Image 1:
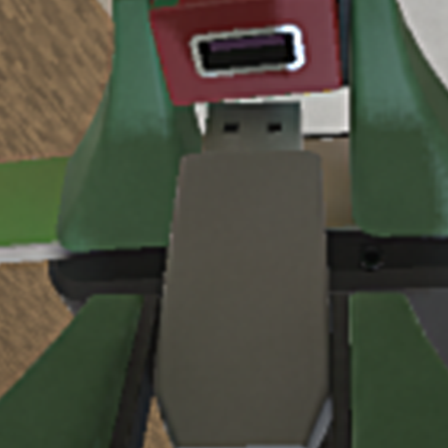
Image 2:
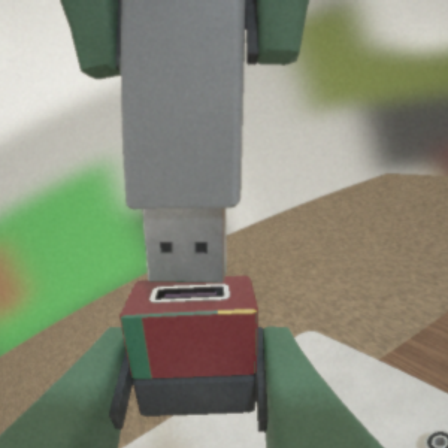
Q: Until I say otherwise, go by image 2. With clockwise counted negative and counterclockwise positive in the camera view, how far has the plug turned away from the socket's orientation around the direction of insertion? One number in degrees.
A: -6°
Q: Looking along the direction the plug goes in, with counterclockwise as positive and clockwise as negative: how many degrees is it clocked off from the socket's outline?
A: -6°
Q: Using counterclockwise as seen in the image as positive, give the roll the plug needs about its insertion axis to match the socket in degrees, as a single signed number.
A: 6
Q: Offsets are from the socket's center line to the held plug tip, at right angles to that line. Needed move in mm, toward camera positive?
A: -6.3 mm
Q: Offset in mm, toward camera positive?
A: 6.3 mm
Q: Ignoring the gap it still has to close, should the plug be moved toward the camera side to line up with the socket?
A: No
